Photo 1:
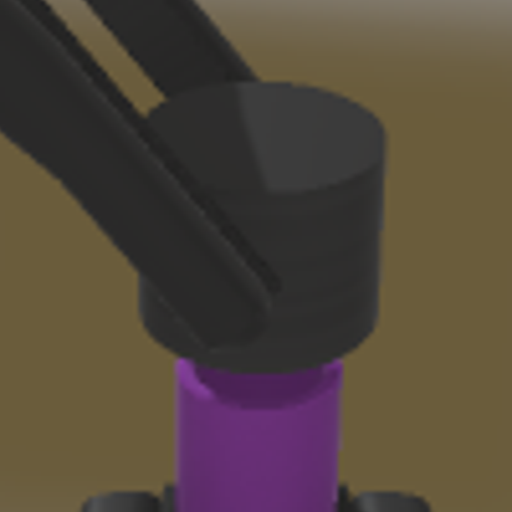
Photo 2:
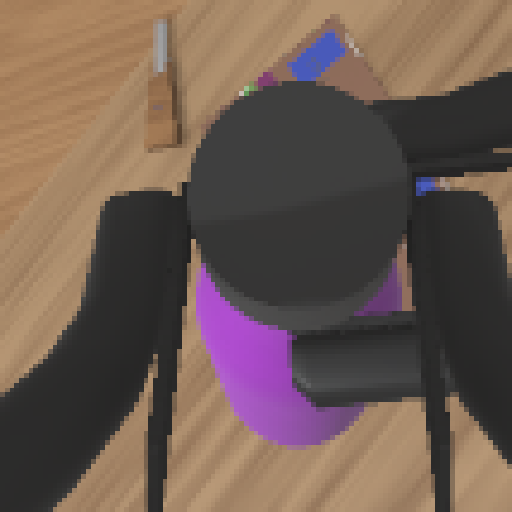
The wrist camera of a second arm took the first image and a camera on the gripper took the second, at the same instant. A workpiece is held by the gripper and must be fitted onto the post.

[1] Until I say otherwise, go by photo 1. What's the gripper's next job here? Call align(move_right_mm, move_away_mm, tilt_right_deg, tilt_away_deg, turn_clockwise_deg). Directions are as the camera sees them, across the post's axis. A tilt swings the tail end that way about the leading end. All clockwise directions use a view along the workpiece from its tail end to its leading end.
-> align(0.2, 0.0, 0, 0, 0)
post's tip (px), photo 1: (259, 363)
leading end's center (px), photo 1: (258, 309)
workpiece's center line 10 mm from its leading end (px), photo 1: (260, 197)
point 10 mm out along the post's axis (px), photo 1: (262, 254)
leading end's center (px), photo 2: (298, 223)
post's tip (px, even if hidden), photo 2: (298, 230)
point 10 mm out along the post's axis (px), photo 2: (298, 211)
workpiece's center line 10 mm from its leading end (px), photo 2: (298, 204)
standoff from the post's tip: 5.0 mm
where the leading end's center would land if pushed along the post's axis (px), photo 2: (298, 233)
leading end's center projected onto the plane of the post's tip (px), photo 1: (257, 363)
